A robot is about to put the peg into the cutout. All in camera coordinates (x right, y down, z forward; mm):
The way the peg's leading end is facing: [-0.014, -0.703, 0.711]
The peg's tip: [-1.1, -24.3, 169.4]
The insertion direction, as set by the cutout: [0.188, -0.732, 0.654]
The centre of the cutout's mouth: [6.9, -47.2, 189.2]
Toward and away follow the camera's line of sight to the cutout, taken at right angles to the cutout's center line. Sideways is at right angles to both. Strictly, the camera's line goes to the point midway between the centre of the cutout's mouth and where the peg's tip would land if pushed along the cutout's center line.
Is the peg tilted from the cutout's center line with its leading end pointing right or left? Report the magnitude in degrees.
10.6° left
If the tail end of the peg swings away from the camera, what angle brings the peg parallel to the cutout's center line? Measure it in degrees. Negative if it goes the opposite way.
6.1
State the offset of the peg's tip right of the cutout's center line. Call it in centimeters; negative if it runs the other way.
-0.20
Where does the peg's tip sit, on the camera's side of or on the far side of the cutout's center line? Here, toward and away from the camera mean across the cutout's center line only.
Far side
